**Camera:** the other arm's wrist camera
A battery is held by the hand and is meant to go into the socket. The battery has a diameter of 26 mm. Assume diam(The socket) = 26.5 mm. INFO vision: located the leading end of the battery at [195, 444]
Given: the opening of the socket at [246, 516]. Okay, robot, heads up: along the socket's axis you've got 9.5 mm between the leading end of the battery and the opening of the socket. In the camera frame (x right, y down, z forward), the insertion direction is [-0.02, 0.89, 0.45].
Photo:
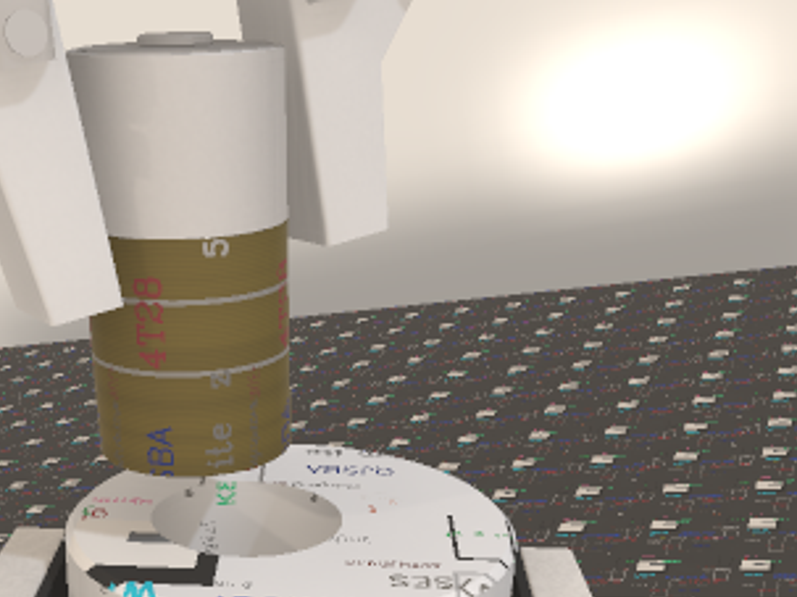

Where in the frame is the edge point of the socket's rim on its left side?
[151, 516]
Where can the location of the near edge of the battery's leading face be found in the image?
[194, 479]
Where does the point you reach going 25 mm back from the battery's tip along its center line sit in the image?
[186, 259]
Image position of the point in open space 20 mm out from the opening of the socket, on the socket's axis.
[248, 376]
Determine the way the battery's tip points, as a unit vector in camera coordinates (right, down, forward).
[0.02, 0.89, 0.45]
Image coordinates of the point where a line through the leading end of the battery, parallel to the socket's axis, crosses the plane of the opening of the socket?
[196, 508]
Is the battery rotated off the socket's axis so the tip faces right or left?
Right
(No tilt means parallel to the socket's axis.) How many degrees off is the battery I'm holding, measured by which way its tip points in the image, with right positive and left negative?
2°
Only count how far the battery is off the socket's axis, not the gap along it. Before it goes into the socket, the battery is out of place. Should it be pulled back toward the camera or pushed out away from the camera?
Pulled back
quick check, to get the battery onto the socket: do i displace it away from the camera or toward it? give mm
toward the camera, 3 mm
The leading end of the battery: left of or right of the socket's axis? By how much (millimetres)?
7 mm left
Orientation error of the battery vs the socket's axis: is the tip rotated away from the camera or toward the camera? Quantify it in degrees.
0°
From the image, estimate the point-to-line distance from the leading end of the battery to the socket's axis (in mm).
8
